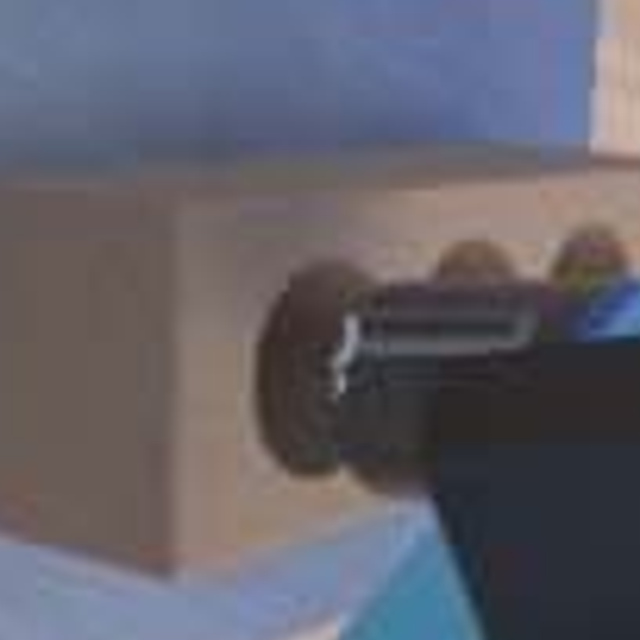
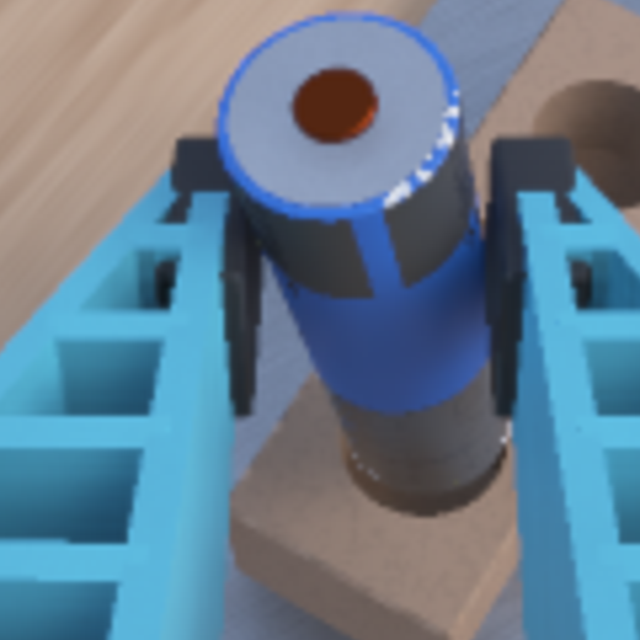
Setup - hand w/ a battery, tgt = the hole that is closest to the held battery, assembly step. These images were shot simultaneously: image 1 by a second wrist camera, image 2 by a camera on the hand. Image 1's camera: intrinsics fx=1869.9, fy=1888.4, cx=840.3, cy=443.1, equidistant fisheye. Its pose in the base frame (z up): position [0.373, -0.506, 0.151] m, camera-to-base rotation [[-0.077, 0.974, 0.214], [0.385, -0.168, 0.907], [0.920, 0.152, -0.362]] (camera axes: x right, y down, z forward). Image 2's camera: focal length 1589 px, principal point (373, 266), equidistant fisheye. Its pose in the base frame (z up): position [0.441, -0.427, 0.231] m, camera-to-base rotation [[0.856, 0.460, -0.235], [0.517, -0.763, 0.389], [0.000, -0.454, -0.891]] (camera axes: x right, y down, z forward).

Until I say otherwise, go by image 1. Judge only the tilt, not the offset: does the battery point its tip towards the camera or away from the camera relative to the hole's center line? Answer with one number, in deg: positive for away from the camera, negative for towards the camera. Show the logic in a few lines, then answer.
If it were straight, the battery would be seen about 55° from end-on
It's seen about 50° from end-on
Its rear end leans 55 - 50 = 5° towards the camera, so its tip points away from the camera
Answer: 5
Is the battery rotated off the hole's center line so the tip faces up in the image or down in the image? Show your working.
Tip at (399, 390)
10 mm back along its center line: (481, 393)
If it were straight, that would be at (486, 405)
The difference has a component of 11.2 px up in the image
At about 10.87 px/mm, that's 11.2 / 10.87 = 1.0 mm
Its rear end leans asin(1.0 / 10) = 6° that way, so its tip points down in the image
Answer: down
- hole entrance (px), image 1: (324, 368)
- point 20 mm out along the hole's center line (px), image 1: (492, 397)
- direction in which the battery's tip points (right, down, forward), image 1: [-0.89, -0.04, 0.45]
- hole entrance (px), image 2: (423, 436)
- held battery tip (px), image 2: (428, 415)
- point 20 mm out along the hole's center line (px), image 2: (428, 376)
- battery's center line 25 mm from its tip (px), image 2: (402, 330)
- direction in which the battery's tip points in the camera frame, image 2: [0.14, 0.45, 0.88]
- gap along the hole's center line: 9.8 mm
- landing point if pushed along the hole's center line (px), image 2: (425, 442)
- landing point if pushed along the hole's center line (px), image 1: (320, 376)
